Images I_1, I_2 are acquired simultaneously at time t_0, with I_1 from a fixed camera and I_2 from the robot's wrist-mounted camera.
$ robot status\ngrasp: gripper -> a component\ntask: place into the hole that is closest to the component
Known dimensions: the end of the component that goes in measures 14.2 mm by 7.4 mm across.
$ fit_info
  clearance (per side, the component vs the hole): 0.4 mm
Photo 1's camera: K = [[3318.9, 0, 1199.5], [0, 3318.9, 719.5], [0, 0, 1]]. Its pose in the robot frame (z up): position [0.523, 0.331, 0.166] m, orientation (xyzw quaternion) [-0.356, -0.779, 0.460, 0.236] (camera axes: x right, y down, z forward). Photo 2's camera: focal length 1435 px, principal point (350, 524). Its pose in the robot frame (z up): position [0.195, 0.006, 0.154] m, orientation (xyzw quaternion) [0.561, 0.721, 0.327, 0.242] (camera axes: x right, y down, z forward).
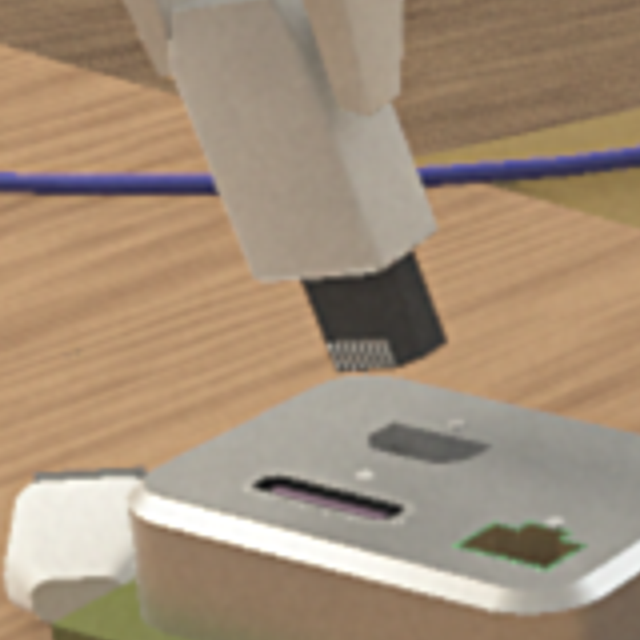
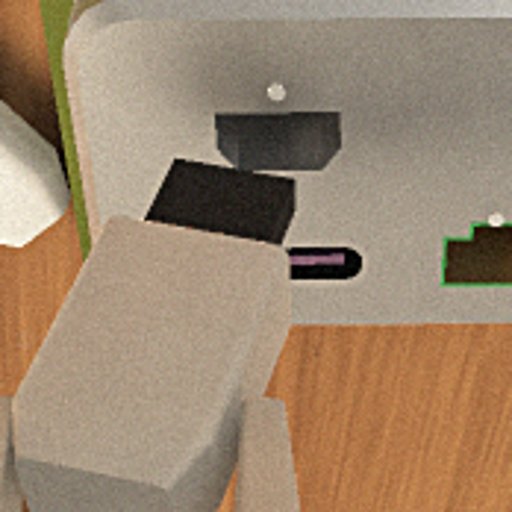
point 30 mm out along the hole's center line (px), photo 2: (274, 301)
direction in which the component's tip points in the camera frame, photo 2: [0.25, -0.78, 0.57]

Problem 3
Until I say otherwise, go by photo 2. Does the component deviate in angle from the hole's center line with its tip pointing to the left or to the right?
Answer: right

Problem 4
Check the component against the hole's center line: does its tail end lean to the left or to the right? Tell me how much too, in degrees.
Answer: 15° left
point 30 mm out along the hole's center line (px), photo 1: (405, 209)

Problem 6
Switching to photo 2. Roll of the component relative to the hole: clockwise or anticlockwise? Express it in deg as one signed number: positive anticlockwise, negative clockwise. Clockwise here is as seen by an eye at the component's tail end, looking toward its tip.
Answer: -1

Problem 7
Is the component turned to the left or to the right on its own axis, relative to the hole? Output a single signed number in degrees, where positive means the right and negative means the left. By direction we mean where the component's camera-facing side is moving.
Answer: 1
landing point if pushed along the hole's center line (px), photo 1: (392, 437)

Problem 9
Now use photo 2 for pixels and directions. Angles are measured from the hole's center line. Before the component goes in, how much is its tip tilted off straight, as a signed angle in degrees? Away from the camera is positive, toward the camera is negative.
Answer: -7°

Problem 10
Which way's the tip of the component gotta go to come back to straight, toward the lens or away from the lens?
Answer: Away
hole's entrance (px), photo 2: (278, 142)
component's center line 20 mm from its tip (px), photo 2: (182, 312)
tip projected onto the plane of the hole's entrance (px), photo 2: (240, 142)
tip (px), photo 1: (386, 359)
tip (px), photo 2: (237, 192)
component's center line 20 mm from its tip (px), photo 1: (326, 204)
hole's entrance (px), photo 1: (423, 445)

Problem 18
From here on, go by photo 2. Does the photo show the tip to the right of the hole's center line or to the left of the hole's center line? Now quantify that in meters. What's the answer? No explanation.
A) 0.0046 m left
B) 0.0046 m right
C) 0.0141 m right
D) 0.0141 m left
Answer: A

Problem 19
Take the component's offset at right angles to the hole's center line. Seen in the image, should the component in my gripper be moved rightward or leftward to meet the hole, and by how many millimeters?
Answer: Rightward, 4.6 mm

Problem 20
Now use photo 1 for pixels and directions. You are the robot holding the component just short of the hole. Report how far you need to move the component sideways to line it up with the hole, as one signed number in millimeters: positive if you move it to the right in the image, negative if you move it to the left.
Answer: +3.6 mm

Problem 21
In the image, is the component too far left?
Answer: Yes
